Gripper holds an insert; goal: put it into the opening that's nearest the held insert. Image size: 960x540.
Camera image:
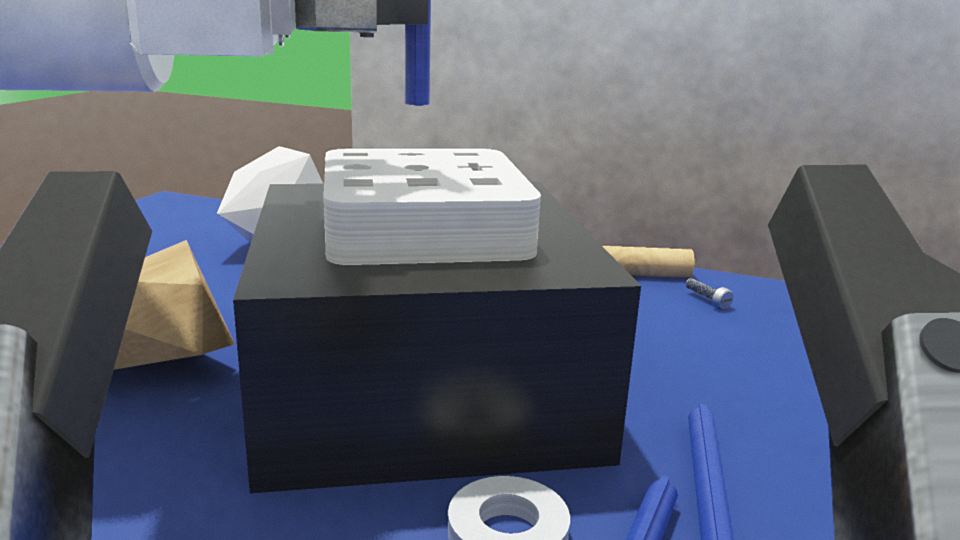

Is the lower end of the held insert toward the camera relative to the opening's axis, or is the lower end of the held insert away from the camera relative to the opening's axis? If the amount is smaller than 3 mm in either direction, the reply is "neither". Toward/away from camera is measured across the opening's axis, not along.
neither
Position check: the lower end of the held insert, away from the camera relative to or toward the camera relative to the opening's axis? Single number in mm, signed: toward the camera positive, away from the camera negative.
-0.1
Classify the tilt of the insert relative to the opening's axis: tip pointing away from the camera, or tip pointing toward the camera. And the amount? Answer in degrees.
0°
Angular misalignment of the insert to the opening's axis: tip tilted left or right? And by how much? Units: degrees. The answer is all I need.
0°
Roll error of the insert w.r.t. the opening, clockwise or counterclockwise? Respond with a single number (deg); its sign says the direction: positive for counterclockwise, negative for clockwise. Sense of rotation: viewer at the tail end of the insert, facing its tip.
0
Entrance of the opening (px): (416, 167)
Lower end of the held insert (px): (417, 103)
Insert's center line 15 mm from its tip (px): (417, 62)
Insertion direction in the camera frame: [-0.03, 0.93, 0.36]
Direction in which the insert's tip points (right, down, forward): [-0.03, 0.93, 0.36]
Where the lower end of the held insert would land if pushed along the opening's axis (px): (416, 167)
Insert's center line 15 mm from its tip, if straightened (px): (417, 62)
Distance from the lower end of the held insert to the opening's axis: 0.1 mm
